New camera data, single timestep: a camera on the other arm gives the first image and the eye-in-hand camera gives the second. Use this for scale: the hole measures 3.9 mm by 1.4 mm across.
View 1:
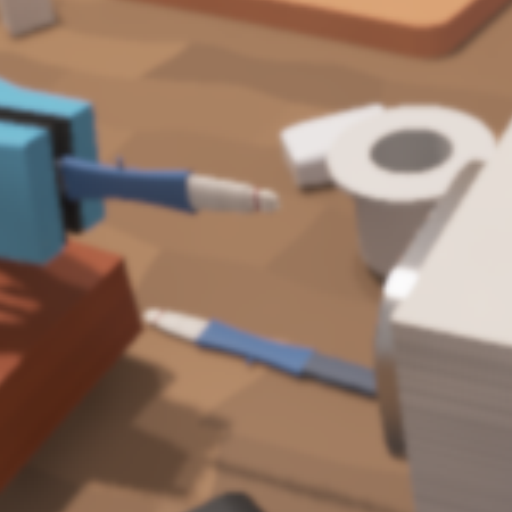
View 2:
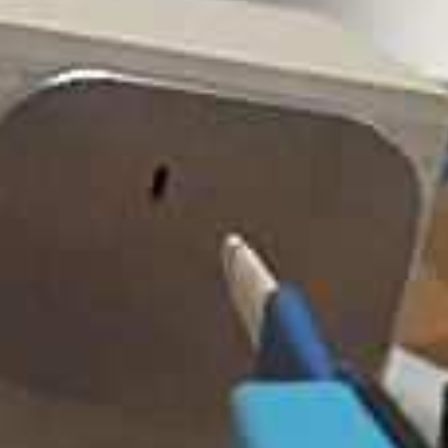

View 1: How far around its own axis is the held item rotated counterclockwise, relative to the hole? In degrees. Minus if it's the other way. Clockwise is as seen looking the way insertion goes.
7
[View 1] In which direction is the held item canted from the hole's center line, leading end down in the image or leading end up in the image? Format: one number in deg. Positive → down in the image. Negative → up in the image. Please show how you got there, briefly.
Leading end at (277, 203)
30 mm back along its center line: (129, 185)
If it were straight, that would be at (126, 175)
The difference has a component of 9.4 px down in the image
At about 5.91 px/mm, that's 9.4 / 5.91 = 1.6 mm
Its back end leans asin(1.6 / 30) = 3° that way, so its leading end points up in the image
Answer: -3
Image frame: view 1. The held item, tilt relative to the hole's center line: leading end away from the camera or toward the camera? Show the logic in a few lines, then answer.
Leading end at (277, 203)
30 mm back along its center line: (129, 185)
If it were straight, that would be at (126, 175)
The difference has a component of 4.4 px away from the camera
At about 3.21 px/mm, that's 4.4 / 3.21 = 1.4 mm
Its back end leans asin(1.4 / 30) = 3° that way, so its leading end points toward the camera
Answer: toward
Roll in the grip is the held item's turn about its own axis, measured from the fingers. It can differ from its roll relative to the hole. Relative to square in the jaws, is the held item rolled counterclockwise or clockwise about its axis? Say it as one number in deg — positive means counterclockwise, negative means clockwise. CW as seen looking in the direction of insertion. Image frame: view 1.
-3
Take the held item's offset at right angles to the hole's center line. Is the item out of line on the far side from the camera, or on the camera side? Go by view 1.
On the camera side, 1.4 mm.
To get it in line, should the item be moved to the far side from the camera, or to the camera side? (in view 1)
To the far side from the camera, 1.4 mm.
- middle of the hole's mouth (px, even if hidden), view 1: (443, 251)
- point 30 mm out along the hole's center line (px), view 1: (271, 218)
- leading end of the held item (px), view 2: (228, 248)
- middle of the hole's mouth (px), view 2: (158, 184)
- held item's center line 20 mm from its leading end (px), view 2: (289, 357)
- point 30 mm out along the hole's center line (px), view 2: (230, 287)
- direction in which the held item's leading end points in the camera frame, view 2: [-0.01, -0.32, 0.95]
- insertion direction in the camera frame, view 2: [-0.03, -0.25, 0.97]
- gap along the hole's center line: 28.7 mm
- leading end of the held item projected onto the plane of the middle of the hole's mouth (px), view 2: (159, 156)
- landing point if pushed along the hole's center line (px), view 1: (444, 234)
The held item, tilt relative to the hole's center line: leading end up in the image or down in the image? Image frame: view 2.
up
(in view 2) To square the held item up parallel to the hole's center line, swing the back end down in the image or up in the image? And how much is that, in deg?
up, 4 degrees
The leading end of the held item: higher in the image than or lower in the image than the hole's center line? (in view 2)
higher
